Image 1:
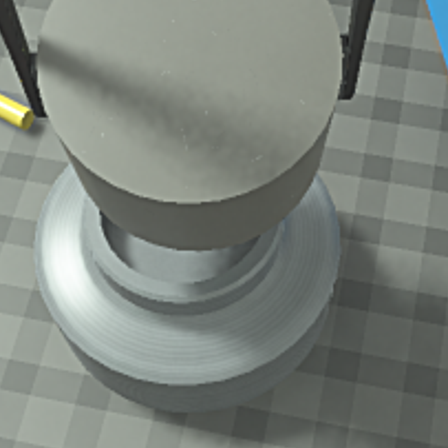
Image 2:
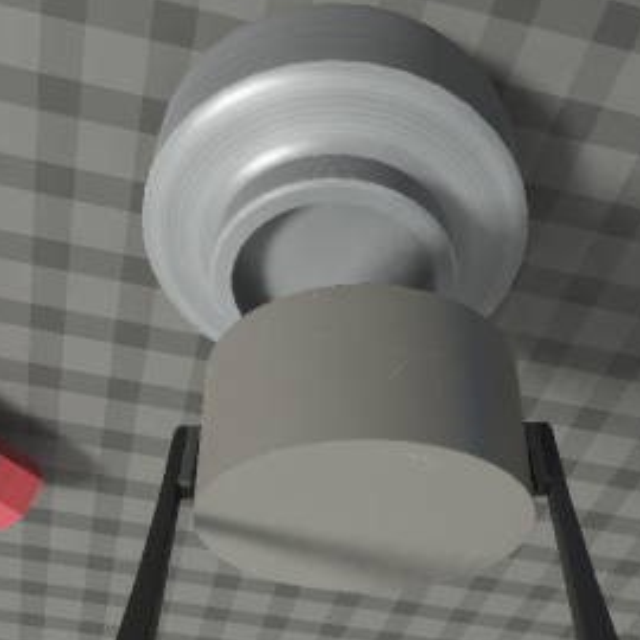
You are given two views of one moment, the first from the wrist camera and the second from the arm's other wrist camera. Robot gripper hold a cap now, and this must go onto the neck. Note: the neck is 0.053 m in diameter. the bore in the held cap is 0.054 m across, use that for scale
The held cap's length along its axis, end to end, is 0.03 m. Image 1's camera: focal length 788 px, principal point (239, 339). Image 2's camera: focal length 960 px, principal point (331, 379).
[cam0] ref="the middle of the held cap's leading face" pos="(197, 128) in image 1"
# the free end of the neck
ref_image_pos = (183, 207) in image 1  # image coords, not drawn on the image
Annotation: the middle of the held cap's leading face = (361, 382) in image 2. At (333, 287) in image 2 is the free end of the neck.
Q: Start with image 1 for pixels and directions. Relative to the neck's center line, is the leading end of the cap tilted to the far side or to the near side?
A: Far side
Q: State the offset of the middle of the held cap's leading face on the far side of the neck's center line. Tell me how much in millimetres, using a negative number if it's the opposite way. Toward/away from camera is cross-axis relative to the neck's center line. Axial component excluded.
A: 2
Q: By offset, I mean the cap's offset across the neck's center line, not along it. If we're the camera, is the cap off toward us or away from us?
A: away from us
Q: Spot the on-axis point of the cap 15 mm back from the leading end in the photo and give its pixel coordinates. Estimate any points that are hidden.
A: (193, 95)
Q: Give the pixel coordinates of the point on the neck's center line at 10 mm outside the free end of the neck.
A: (180, 186)
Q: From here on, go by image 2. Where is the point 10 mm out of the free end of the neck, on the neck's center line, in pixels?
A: (333, 319)
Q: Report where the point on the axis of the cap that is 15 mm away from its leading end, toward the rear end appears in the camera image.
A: (362, 451)
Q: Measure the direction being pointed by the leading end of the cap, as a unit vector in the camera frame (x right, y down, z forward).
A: [0.01, -0.82, 0.57]
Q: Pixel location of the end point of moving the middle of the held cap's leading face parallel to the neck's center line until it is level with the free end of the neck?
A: (359, 280)
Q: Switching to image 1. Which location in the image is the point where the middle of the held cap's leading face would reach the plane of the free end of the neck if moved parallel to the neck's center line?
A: (203, 199)
